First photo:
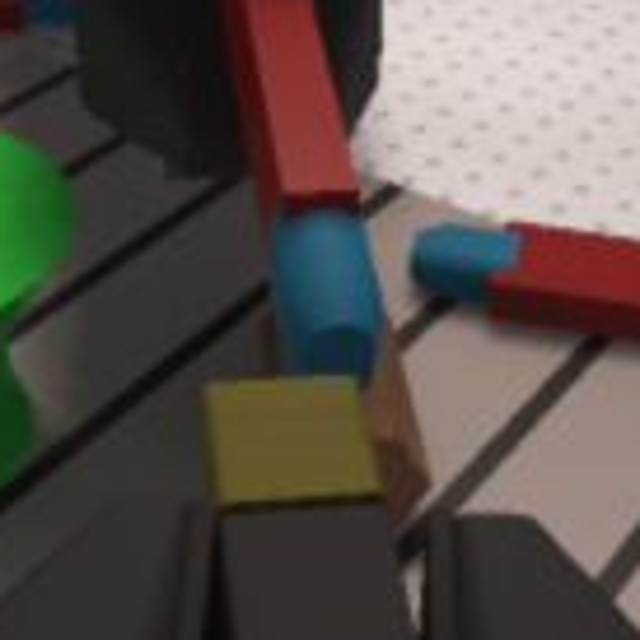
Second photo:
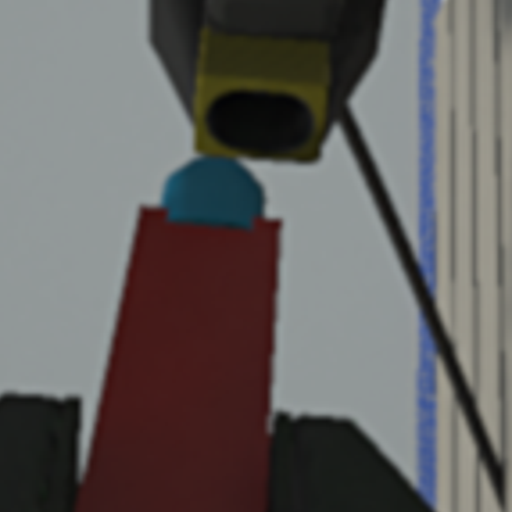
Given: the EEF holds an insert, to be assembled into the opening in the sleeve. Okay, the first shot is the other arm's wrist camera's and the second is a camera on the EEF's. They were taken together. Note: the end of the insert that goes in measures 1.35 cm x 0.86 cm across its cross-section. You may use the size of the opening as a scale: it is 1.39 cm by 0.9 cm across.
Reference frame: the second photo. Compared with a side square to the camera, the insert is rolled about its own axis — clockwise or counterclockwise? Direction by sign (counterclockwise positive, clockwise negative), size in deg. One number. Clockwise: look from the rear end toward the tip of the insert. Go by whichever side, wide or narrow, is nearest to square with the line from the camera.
2
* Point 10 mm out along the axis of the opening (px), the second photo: (258, 163)
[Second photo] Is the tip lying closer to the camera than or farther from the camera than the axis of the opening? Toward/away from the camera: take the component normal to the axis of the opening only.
Farther
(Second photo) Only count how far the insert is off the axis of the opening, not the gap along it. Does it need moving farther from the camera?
No.
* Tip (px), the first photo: (340, 364)
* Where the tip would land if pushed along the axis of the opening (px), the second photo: (218, 154)
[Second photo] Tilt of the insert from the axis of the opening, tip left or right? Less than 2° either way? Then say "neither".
neither
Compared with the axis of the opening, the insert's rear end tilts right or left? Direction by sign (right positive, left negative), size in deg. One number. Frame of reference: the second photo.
-1
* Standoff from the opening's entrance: 5 mm
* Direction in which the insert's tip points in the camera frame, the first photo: [0.13, 0.58, -0.80]
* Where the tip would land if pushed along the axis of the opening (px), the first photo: (349, 404)
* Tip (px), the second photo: (216, 175)
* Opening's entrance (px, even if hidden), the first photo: (278, 455)
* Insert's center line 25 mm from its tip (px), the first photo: (302, 191)
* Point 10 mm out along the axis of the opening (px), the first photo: (265, 377)
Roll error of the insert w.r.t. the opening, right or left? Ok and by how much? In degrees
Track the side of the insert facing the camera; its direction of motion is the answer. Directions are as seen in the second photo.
1° right
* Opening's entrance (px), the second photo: (259, 121)
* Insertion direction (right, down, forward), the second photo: [0.05, -0.56, 0.83]
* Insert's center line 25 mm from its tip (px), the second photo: (200, 295)
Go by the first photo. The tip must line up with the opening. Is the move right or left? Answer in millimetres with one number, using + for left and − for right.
7
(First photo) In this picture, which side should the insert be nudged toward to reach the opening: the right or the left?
It should be nudged toward the left.
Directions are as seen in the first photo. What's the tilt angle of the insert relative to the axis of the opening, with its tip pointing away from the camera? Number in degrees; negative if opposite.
1
